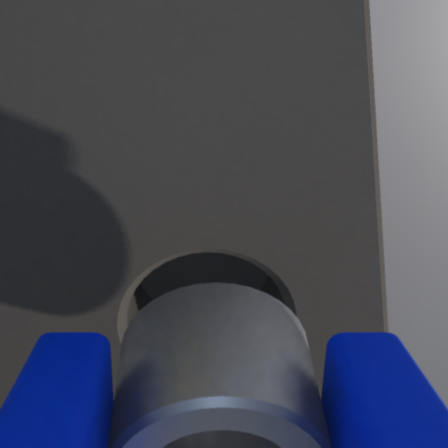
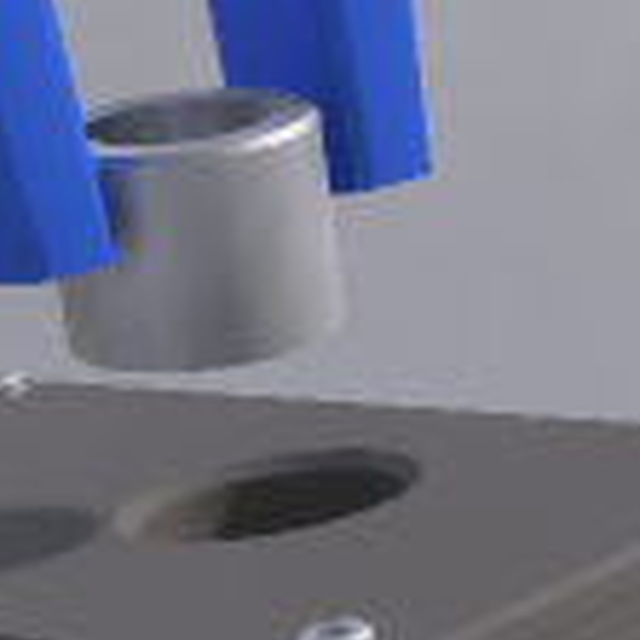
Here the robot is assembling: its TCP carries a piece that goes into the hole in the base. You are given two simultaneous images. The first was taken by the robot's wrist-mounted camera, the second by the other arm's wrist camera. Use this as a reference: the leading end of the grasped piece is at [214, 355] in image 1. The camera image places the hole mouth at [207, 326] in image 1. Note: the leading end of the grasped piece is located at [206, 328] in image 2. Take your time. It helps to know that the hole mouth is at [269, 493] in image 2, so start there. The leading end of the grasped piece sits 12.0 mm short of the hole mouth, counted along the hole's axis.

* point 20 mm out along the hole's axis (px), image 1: [214, 446]
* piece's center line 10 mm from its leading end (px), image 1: [217, 431]
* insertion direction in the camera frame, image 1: [-0.01, -0.43, 0.90]
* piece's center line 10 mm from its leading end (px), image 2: [186, 194]
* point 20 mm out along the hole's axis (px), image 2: [219, 224]
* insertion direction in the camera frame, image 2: [0.14, 0.90, 0.41]
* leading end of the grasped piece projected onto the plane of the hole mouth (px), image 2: [236, 484]
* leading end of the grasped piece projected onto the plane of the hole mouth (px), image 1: [209, 294]
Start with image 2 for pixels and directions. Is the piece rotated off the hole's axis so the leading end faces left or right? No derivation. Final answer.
left
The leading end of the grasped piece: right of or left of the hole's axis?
left
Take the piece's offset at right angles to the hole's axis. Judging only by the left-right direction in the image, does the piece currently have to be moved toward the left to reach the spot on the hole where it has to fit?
No
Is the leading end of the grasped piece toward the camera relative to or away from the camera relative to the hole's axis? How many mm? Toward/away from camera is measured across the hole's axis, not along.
away, 4.5 mm
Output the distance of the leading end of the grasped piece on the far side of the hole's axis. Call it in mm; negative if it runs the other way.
4.5
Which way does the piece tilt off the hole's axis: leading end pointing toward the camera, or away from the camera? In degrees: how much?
away, 5 deg
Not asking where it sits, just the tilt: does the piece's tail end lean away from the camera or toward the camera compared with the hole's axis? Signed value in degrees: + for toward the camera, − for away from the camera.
5
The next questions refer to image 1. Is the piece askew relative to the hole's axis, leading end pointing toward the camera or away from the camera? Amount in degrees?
toward, 6 deg
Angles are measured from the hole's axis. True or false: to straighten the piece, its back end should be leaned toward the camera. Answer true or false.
true
